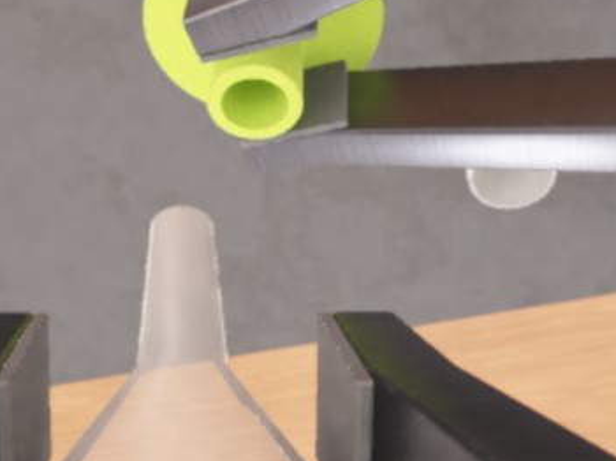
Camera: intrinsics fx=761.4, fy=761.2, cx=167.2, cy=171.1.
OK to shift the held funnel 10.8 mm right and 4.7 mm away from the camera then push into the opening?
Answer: Not yet. Tilt the held funnel's back end 7° left and 3° away from the camera, pivoting on its tip. Then make that move, and push it straight in.
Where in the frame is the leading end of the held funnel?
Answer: (181, 227)
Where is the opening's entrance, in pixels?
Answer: (254, 104)
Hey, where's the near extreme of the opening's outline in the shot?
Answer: (258, 78)
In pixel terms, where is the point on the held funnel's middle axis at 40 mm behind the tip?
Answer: (183, 453)
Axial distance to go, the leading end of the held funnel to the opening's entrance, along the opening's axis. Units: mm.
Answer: 39.0 mm
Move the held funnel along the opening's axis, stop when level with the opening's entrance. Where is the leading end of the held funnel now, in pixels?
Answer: (204, 81)
